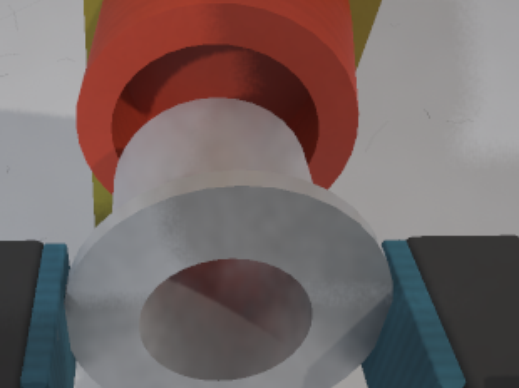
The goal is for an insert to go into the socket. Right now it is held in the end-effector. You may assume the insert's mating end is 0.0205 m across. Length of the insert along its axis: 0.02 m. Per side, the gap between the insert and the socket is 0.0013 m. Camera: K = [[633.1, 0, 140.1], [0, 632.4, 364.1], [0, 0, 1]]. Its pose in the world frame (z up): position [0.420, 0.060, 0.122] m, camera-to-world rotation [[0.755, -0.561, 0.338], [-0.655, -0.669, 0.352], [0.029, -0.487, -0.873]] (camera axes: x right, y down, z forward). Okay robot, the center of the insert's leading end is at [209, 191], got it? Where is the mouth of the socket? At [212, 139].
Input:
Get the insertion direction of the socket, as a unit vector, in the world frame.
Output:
[0.74, 0.67, 0.00]
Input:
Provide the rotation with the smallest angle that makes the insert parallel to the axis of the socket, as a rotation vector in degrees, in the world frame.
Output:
[8, -9, -6]
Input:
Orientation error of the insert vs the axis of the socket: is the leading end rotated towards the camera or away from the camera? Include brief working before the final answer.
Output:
Leading end at [209, 191]
20 mm back along its center line: [224, 324]
If it were straight, that would be at [195, 351]
The difference has a component of 24.3 px towards the camera
At about 6.02 px/mm, that's 24.3 / 6.02 = 4.0 mm
Its rear end leans asin(4.0 / 20) = 12° that way, so its leading end points away from the camera
Answer: away
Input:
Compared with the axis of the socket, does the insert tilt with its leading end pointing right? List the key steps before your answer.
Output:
Leading end at [209, 191]
20 mm back along its center line: [224, 324]
If it were straight, that would be at [195, 351]
The difference has a component of 25.9 px right
At about 11.35 px/mm, that's 25.9 / 11.35 = 2.3 mm
Its rear end leans asin(2.3 / 20) = 7° that way, so its leading end points left
Answer: no
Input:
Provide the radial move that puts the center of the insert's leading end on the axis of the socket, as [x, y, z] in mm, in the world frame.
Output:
[-0.1, 0.1, 0.0]
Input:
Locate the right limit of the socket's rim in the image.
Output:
[316, 145]
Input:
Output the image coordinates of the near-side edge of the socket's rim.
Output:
[221, 44]
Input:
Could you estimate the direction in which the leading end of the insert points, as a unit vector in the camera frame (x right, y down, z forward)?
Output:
[0.01, -0.75, 0.66]
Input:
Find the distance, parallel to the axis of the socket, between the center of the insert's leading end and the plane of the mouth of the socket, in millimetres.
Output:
7.9 mm
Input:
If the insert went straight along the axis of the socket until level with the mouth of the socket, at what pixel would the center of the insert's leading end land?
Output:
[214, 139]
